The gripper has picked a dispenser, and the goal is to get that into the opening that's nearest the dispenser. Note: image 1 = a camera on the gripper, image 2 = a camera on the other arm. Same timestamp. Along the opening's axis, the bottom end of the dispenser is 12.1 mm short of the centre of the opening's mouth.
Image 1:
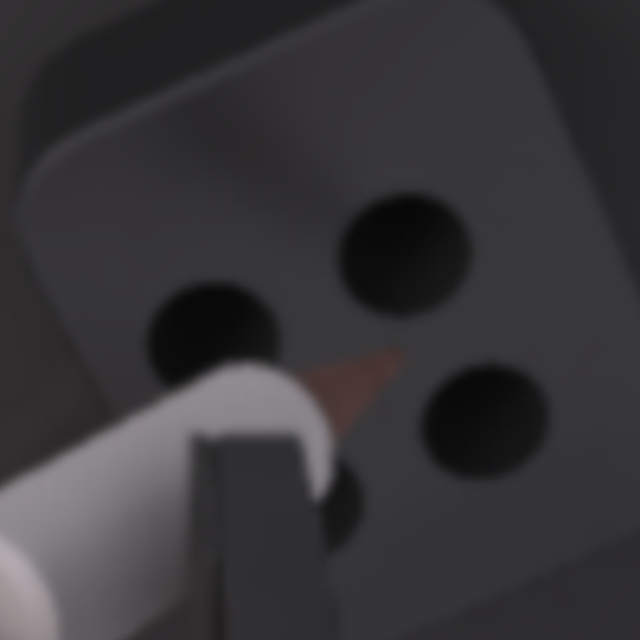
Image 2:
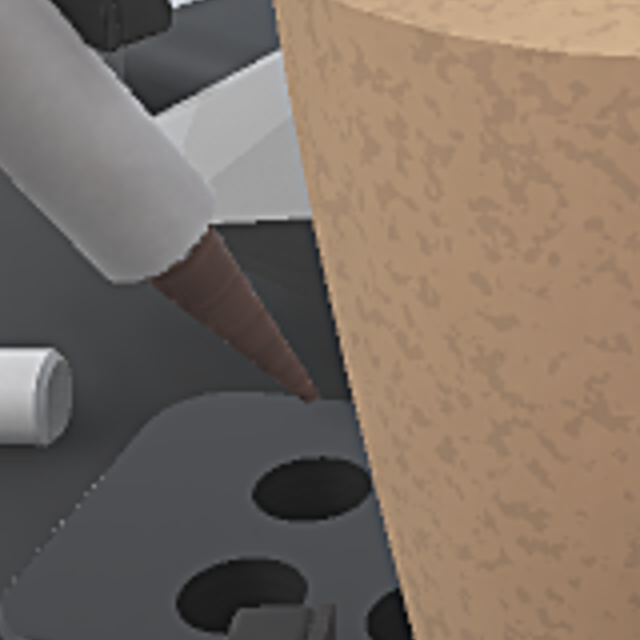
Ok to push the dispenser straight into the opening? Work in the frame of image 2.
No. Tilt the dispenser's back end 28° to the right and 16° away from the viewer, pivoting on its tip. Move the dispenser 4 mm away from the viewer. Then push it straight in.
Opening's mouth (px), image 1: (405, 255)
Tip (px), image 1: (396, 356)
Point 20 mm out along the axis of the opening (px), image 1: (441, 361)
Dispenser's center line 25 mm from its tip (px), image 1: (250, 449)
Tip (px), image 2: (311, 396)
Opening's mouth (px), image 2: (312, 488)
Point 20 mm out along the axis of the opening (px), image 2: (297, 299)
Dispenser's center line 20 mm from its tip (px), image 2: (185, 259)
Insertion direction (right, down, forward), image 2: [0.00, 0.92, 0.38]
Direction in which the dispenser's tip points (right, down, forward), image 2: [0.41, 0.66, 0.63]
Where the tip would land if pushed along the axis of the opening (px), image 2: (320, 510)
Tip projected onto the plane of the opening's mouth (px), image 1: (376, 293)
